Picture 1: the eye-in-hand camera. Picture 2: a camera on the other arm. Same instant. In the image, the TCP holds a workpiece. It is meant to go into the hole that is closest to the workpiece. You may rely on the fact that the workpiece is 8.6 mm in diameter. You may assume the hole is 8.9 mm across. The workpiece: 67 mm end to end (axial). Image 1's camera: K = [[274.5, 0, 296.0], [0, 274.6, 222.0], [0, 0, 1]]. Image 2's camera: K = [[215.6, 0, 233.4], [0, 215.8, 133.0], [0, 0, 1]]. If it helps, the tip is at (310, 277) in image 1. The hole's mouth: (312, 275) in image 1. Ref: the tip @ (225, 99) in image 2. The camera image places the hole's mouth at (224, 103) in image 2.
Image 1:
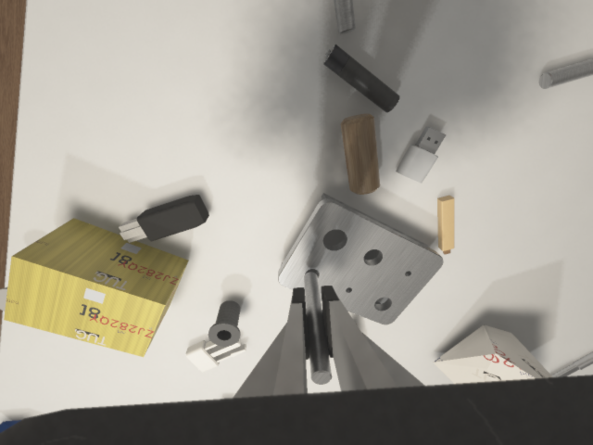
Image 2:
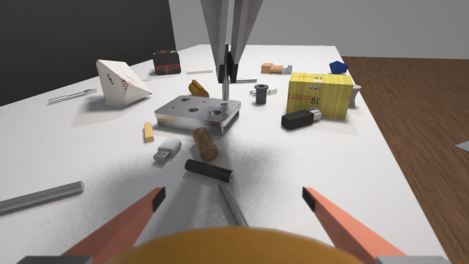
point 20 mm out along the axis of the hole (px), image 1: (316, 295)
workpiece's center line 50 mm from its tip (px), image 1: (317, 343)
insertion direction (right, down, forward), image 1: [-0.06, -0.43, 0.90]
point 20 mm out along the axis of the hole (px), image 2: (223, 89)
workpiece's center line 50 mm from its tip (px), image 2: (225, 58)
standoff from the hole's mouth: 7 mm
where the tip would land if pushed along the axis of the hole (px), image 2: (225, 104)
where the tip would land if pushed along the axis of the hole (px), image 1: (309, 270)
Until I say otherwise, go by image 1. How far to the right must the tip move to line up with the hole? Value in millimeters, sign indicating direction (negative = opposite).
+1
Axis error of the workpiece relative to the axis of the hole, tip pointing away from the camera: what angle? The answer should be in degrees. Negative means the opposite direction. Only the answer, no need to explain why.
-0.1
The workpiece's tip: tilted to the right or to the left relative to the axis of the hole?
right
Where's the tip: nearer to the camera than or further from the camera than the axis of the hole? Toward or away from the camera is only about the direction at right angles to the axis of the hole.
nearer
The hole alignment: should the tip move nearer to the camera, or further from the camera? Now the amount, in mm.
further, 4 mm
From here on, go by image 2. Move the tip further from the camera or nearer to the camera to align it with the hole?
further
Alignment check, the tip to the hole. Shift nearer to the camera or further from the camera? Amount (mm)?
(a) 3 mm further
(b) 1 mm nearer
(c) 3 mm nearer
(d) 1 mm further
a
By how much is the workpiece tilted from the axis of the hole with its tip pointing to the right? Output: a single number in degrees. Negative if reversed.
-2.2
